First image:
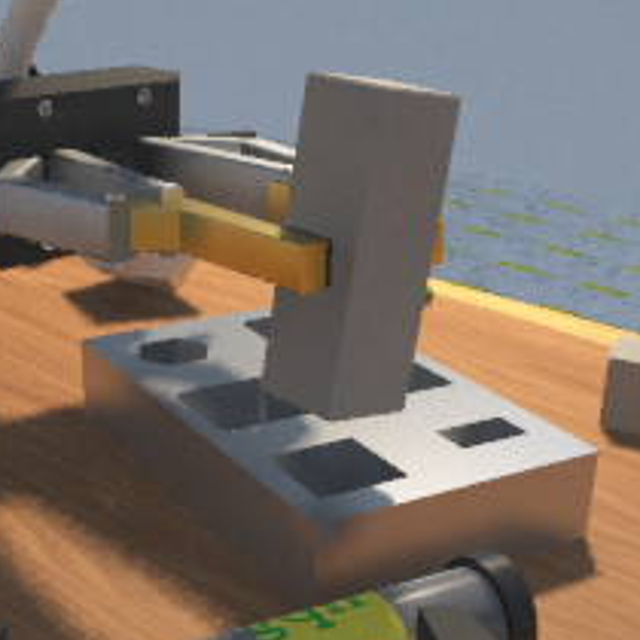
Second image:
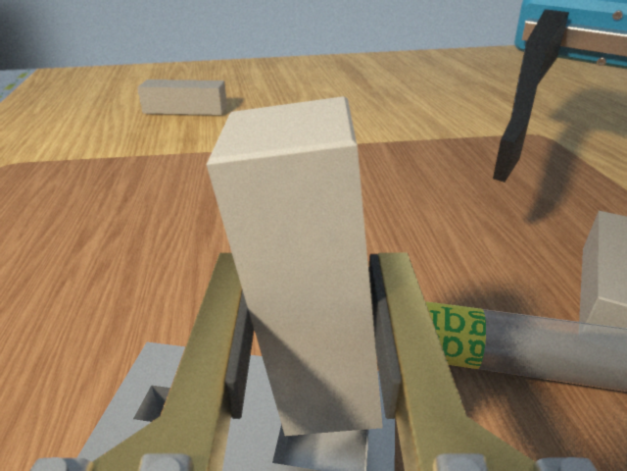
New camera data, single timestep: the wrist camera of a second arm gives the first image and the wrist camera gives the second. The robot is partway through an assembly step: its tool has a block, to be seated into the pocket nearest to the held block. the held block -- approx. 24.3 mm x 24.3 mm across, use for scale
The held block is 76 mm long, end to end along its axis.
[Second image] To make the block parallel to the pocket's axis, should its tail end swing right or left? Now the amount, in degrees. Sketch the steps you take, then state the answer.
Tip at [332, 392]
50 mm back along its center line: [305, 240]
If it were straight, that would be at [337, 241]
The difference has a component of 32.7 px left
At about 4.76 px/mm, that's 32.7 / 4.76 = 6.9 mm
Its tail end leans asin(6.9 / 50) = 8° that way, so its tip points right
Answer: 8° right
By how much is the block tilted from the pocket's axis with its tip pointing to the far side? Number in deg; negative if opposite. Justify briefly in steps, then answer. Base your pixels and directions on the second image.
If it were straight, the block would be seen about 37° from end-on
It's seen about 38° from end-on
Its tail end leans 38 - 37 = 1° to the far side, so its tip points to the near side
Answer: -1
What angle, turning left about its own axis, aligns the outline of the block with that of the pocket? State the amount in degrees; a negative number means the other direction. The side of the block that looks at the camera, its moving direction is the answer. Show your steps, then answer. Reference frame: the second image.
Across its tip, its midline runs from [290, 396] to [374, 388]
Matched to the pocket, that would run from [291, 390] to [374, 394]
So it's rolled about 9° right
Answer: 9
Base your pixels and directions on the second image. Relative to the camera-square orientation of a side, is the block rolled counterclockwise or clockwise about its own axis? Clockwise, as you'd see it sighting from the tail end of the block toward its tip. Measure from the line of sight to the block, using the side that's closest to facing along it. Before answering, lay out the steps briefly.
Across its tip, its midline runs from [290, 396] to [374, 388]
Square to the camera, that would run from [290, 400] to [373, 384]
So it's rolled about 7° clockwise
Answer: Clockwise
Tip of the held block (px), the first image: [332, 401]
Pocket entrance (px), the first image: [336, 466]
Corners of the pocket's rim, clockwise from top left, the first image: [264, 457], [351, 437], [410, 476], [320, 499]
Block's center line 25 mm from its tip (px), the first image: [348, 299]
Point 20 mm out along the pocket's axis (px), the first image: [340, 390]
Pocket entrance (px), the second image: [324, 427]
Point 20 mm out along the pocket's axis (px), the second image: [325, 383]
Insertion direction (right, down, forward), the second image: [0.00, 0.83, 0.56]
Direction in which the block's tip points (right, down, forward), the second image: [0.14, 0.83, 0.55]
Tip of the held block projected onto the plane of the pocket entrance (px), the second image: [330, 430]
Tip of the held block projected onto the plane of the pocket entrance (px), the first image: [328, 467]
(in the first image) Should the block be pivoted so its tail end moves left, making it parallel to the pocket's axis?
Yes
